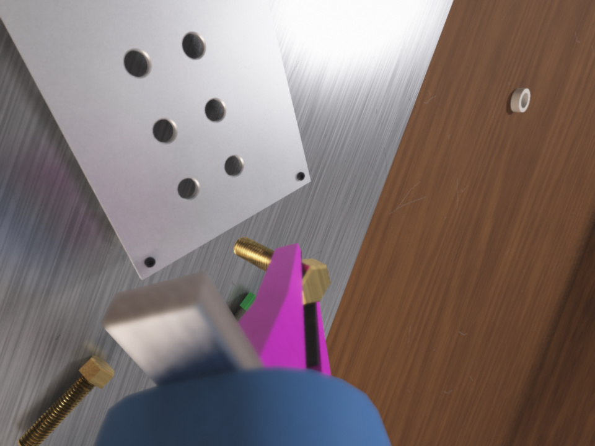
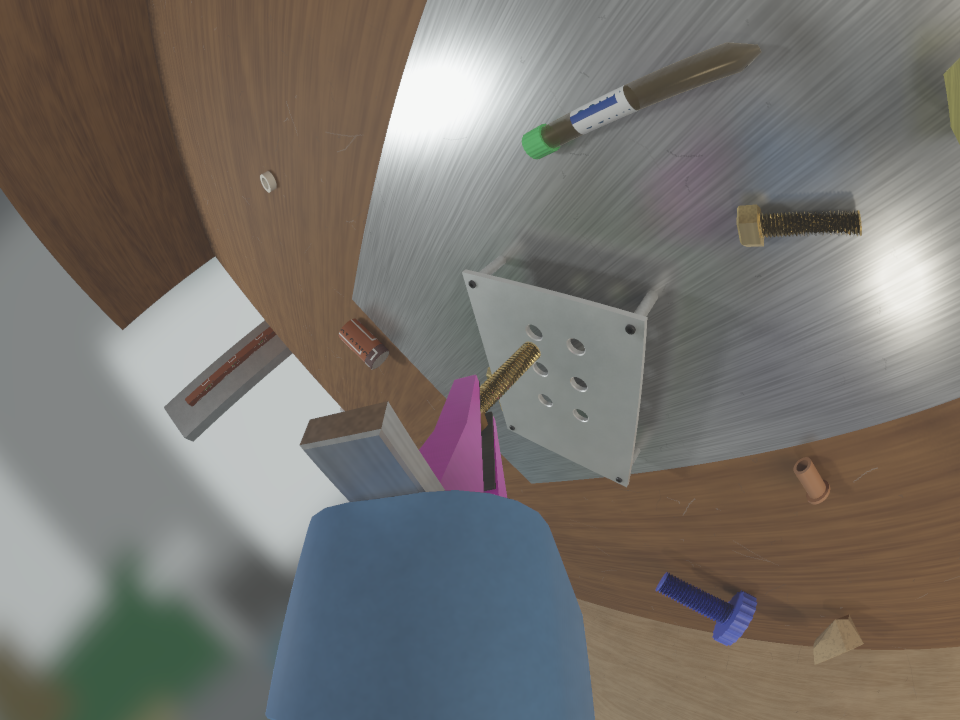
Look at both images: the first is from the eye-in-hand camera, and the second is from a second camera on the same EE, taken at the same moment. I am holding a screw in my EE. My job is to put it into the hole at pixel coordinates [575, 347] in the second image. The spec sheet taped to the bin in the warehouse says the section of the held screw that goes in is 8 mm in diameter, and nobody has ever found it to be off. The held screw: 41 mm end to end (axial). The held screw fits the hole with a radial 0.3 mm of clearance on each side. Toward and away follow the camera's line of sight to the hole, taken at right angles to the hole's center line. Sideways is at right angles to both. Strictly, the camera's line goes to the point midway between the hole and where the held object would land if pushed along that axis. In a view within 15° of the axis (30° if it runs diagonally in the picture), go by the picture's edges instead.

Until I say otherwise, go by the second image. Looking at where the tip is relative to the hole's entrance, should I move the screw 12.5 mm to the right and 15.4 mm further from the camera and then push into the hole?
Not yet. Swing the screw's back end 2 deg to the right, pivoting on its tip. Then make that move, and guide it straight in.
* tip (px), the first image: (242, 246)
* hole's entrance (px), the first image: (188, 189)
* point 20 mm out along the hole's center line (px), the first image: (212, 199)
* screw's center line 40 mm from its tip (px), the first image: (314, 284)
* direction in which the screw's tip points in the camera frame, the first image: [-0.66, -0.25, 0.71]
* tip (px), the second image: (532, 349)
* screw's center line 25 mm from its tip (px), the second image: (489, 393)
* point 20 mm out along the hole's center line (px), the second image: (551, 376)
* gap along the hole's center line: 26.4 mm
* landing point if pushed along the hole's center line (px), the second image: (568, 309)
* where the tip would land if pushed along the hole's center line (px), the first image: (209, 228)

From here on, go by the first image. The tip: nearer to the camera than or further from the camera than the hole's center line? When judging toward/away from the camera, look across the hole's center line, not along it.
further
